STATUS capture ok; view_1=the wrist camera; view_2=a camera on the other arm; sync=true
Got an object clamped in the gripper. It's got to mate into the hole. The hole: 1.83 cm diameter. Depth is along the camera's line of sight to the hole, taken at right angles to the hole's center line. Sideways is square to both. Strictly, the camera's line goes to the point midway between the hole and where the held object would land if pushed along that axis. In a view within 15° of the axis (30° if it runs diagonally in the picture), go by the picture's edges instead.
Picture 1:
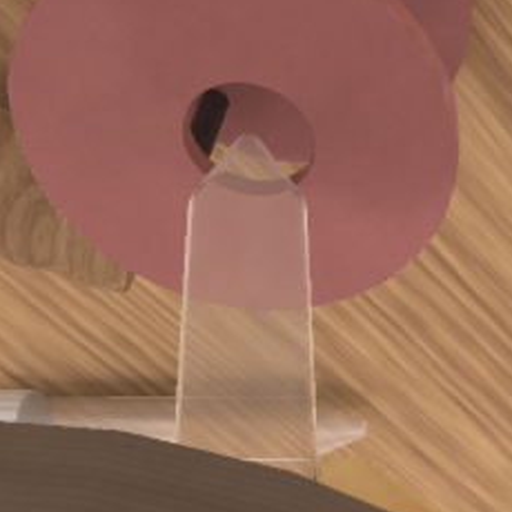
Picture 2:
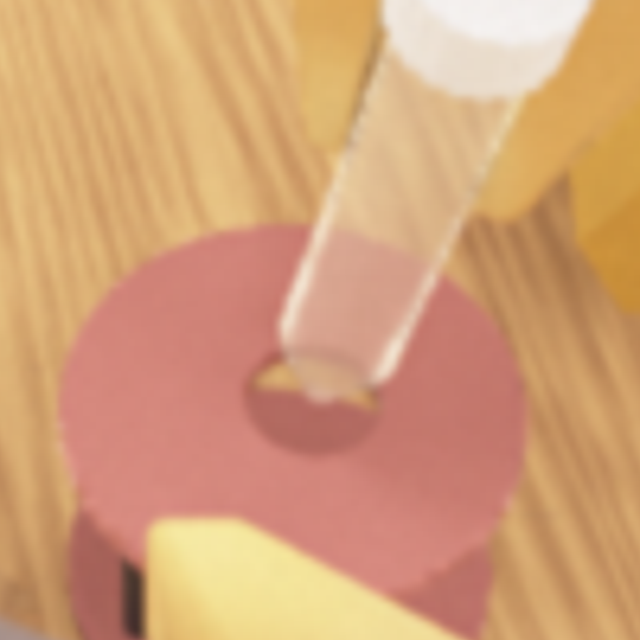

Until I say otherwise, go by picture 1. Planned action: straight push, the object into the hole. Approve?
Not yet. Tilt the object's rear end 11° left, pivoting on its tip. Then push it straight in.
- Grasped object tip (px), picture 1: (248, 145)
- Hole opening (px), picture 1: (248, 141)
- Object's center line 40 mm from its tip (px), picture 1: (246, 381)
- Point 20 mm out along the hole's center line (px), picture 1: (217, 236)
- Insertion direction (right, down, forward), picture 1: [0.09, -0.72, 0.68]
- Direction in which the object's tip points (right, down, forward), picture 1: [-0.08, -0.78, 0.62]
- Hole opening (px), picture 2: (312, 399)
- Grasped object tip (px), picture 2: (318, 388)
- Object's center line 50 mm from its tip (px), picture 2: (405, 183)
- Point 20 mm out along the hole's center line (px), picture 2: (322, 305)
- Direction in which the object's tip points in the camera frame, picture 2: [-0.09, 0.48, 0.87]
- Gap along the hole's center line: 1.8 mm
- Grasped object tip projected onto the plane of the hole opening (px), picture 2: (317, 396)
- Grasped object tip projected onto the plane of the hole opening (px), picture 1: (251, 137)
